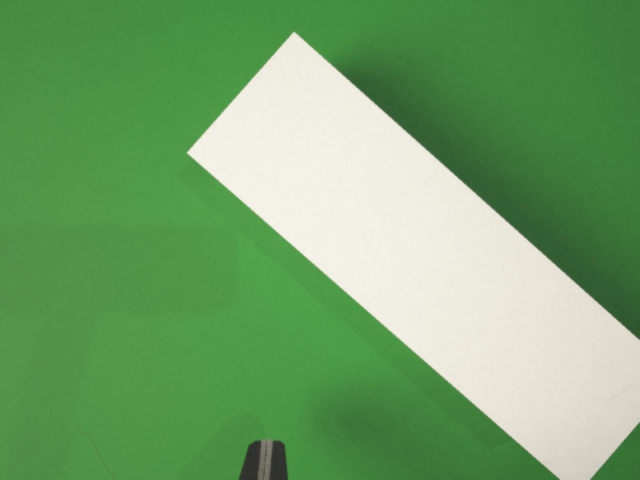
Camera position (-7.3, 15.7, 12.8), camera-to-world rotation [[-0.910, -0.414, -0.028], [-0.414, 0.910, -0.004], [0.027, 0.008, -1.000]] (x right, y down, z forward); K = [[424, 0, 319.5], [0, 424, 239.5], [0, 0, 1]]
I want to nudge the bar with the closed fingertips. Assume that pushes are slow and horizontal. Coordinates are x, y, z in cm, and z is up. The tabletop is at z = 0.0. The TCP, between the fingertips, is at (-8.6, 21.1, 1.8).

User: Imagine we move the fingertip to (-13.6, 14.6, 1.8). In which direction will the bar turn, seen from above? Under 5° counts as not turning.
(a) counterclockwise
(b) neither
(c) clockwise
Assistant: a

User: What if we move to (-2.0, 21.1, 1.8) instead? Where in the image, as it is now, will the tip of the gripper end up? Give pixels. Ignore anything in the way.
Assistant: (30, 344)

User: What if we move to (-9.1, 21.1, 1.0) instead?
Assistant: (287, 440)
